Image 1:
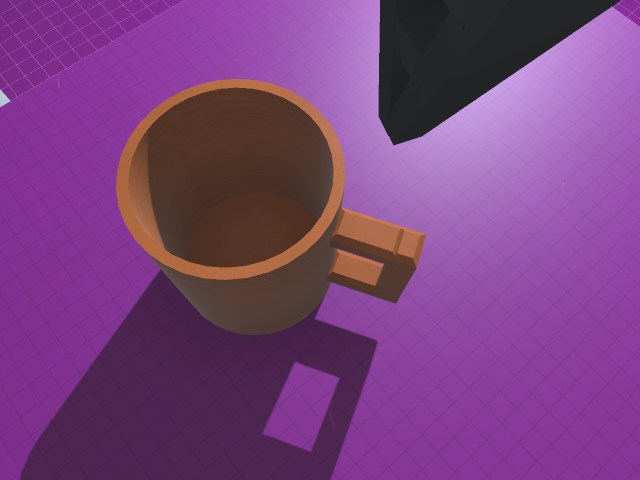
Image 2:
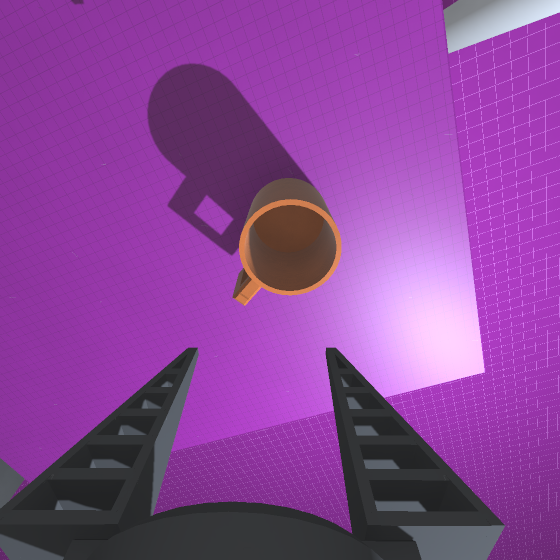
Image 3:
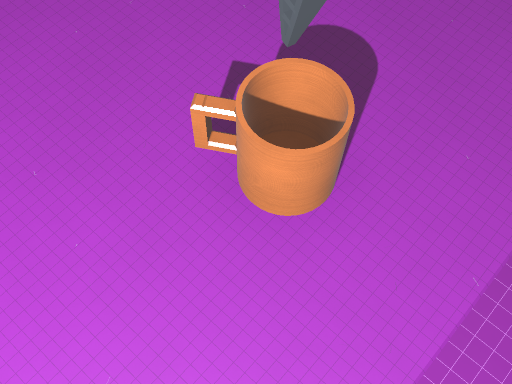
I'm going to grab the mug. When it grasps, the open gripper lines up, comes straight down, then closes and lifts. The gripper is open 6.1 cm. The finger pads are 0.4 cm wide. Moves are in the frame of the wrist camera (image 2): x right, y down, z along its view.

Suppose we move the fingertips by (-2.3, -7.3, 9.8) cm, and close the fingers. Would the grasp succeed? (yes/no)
yes
